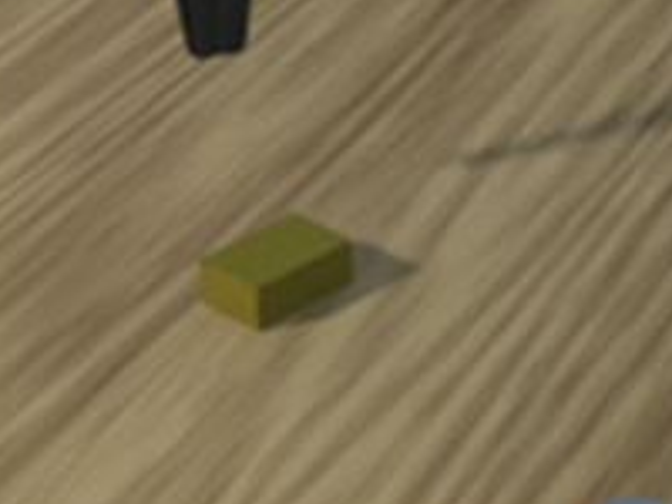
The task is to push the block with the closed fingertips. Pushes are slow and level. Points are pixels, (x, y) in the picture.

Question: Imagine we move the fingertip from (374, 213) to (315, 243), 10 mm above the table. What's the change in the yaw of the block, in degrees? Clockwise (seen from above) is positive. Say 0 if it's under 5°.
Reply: 0
